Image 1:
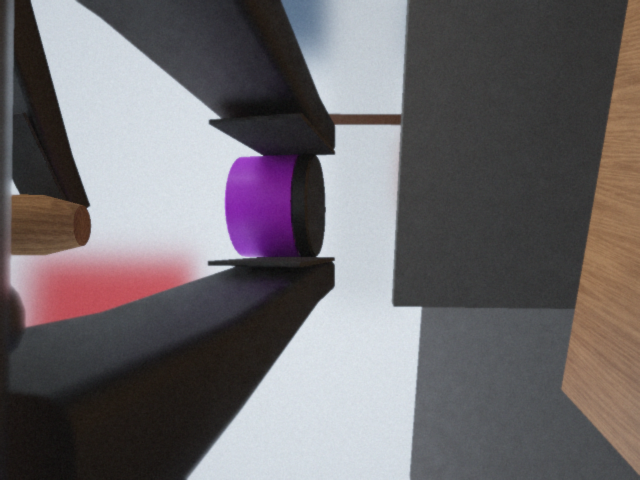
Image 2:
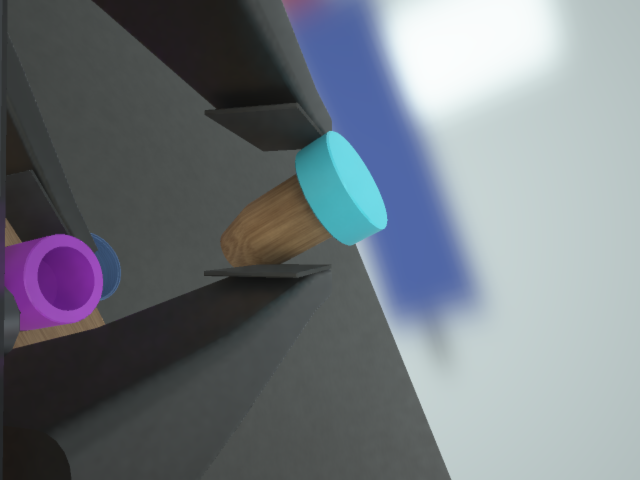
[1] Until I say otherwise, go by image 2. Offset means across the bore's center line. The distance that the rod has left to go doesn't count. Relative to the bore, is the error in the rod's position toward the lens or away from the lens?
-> Away from the lens

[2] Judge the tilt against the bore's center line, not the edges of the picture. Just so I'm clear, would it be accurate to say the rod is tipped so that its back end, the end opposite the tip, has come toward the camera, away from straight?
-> Yes

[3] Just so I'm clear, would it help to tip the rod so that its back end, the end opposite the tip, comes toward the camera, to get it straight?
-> No

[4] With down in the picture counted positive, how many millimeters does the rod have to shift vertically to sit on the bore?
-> -2.3 mm

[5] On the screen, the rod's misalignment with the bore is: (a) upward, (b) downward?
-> (b) downward

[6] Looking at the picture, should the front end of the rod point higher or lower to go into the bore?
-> higher

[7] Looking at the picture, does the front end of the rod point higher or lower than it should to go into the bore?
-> lower
